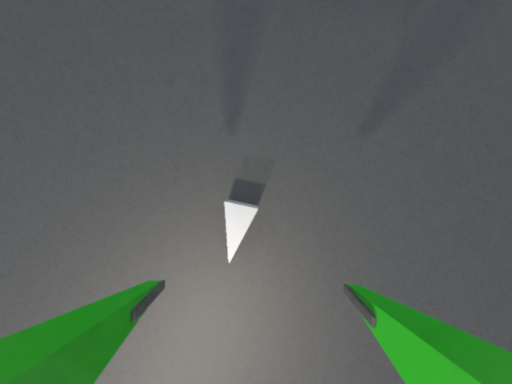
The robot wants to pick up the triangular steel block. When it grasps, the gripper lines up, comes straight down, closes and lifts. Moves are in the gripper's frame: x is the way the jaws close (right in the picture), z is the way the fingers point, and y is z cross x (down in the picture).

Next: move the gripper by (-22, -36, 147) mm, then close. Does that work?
Yes

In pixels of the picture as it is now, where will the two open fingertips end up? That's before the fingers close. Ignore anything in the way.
(191, 203) and (281, 205)

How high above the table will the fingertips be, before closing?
9 mm

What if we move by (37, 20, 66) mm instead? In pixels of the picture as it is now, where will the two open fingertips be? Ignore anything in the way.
(236, 277) and (359, 280)

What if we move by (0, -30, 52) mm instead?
(189, 220) and (321, 223)
